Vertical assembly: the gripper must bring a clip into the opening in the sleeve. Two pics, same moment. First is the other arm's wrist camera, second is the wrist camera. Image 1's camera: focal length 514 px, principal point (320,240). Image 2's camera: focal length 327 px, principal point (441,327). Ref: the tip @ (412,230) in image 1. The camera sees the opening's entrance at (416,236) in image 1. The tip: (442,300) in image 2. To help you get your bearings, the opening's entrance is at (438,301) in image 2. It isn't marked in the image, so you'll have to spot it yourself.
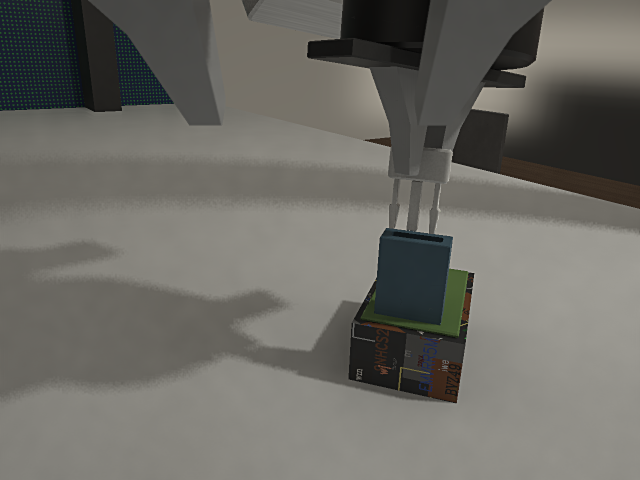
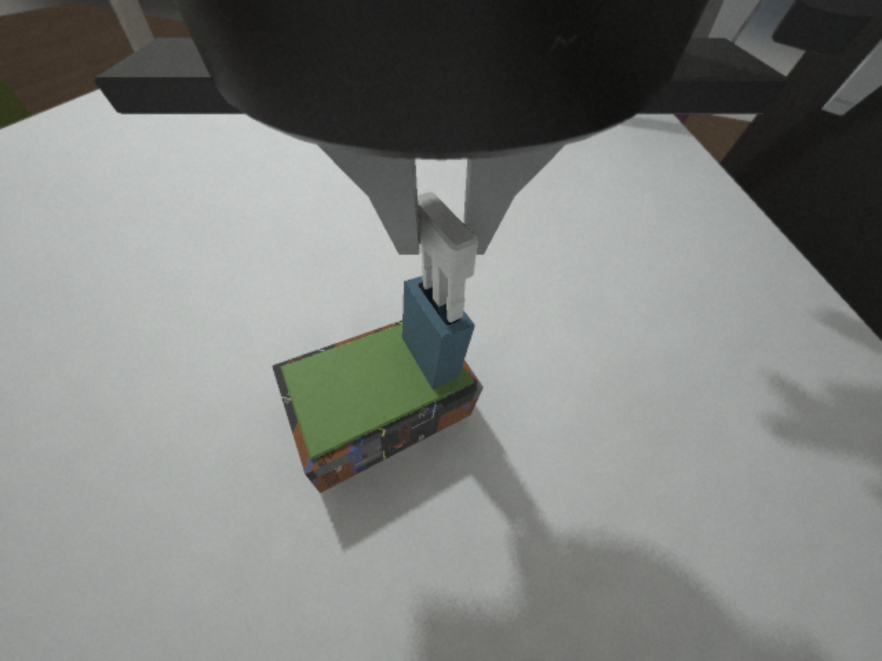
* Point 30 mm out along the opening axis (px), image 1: (423,173)
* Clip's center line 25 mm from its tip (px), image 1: (418,176)
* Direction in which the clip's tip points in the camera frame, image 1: [-0.07, 0.97, 0.24]
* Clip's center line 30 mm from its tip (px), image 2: (442,238)
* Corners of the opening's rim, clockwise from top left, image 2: (416,284), (431,279), (461,320), (446,326)
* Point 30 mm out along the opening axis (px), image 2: (448,238)
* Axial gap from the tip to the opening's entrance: 0.30 cm
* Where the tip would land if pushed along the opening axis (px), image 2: (441,305)
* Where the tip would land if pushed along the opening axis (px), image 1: (411,236)
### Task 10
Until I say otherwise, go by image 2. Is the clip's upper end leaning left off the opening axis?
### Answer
Yes
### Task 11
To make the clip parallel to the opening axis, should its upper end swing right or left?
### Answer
Right
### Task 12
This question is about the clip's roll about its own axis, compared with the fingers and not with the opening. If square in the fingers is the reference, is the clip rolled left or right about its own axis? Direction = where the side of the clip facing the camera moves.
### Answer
Right
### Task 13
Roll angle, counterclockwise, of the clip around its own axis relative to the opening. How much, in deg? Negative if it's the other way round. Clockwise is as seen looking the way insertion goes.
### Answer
0
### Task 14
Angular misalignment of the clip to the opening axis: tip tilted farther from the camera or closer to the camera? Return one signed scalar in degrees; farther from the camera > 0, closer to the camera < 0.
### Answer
4
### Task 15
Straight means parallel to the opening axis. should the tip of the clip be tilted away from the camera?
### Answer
no
